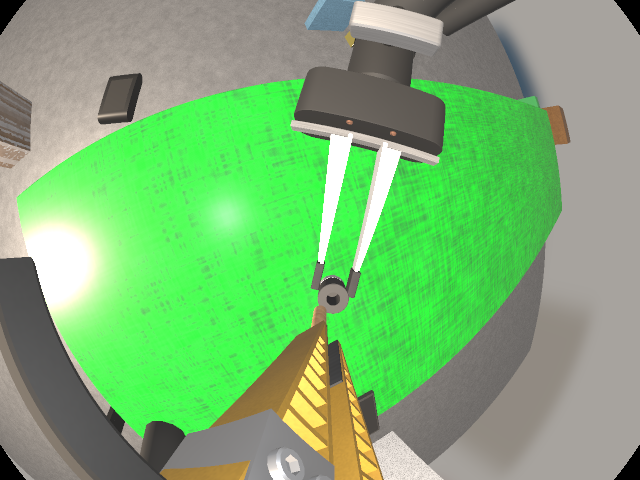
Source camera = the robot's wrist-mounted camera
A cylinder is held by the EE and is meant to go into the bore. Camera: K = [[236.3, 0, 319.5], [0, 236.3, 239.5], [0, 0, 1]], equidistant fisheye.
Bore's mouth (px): [333, 299]
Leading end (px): [320, 311]
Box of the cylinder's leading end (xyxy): [313, 305, 326, 317]
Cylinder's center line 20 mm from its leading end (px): [319, 321]
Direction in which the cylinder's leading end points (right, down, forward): [0.02, -0.01, 1.00]
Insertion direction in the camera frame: [0.02, -0.01, 1.00]

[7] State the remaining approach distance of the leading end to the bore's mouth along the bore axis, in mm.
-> Hard to tell when looking along the axis: roughly 0 to 17 mm. A look from the side would settle it.
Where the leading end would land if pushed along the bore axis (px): [320, 307]
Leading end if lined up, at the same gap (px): [333, 302]

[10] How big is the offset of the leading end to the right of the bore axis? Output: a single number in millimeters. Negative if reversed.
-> -9.2

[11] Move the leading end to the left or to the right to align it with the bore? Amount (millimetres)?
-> Right, 9.2 mm

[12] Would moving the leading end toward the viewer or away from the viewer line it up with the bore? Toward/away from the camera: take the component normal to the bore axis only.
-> Toward
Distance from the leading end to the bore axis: 11.0 mm
